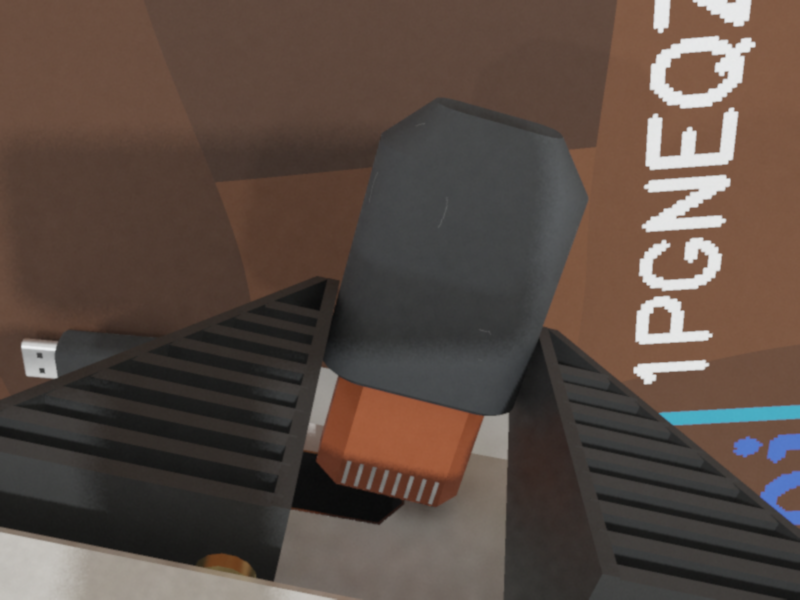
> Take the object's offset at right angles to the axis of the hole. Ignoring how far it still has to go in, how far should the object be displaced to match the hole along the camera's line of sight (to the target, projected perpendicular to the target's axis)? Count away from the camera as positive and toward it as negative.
-2 mm
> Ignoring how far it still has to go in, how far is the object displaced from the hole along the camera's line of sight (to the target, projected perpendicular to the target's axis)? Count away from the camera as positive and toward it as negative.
+2 mm
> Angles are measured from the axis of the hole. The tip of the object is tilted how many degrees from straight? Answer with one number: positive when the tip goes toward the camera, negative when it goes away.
+13°
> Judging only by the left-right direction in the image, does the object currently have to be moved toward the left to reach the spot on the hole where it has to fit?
Yes
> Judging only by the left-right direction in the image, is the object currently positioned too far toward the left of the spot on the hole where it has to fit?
No
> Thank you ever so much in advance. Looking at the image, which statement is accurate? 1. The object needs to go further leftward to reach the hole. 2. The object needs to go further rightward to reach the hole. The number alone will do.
1
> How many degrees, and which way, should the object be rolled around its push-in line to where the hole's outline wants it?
2° counterclockwise.
